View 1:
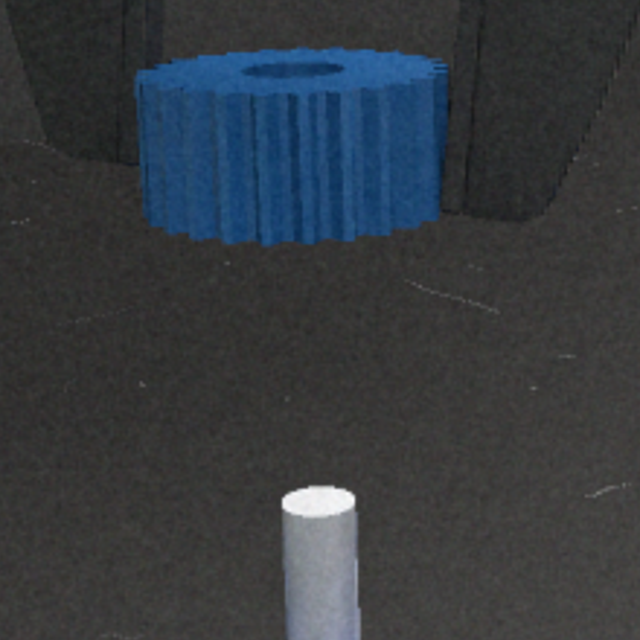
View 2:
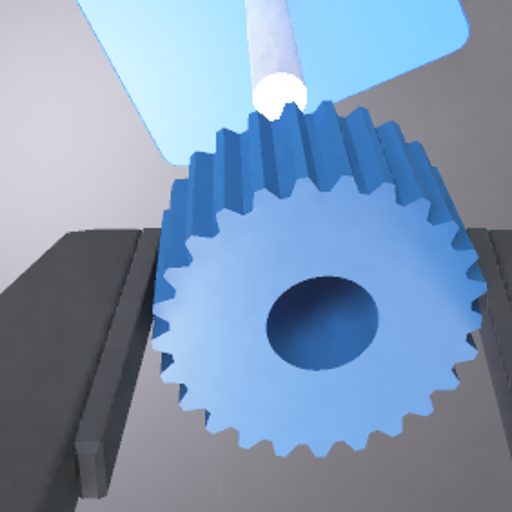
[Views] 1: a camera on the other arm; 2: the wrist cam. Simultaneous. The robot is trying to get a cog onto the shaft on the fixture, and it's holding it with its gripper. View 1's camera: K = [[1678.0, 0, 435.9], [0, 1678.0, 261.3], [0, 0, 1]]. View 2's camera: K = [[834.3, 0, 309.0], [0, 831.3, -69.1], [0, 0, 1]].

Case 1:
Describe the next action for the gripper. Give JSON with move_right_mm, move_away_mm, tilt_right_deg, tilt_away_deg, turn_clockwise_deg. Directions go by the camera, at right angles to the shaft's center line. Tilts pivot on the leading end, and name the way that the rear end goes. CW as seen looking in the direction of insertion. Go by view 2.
{"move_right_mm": -0.7, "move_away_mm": 0.8, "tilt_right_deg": 0, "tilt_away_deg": 0, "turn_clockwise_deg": 0}
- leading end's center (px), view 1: [298, 207]
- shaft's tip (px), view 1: [318, 501]
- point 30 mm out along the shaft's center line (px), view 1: [307, 199]
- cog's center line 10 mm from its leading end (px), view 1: [294, 99]
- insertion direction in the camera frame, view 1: [0.02, 0.97, 0.26]
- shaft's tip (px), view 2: [280, 97]
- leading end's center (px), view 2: [307, 230]
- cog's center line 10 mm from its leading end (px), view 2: [319, 301]
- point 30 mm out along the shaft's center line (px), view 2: [301, 241]
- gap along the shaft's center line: 29.5 mm
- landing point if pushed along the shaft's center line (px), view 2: [284, 91]
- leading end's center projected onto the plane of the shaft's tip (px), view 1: [309, 504]
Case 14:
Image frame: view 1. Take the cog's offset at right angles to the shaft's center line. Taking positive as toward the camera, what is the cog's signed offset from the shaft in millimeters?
+0.6 mm
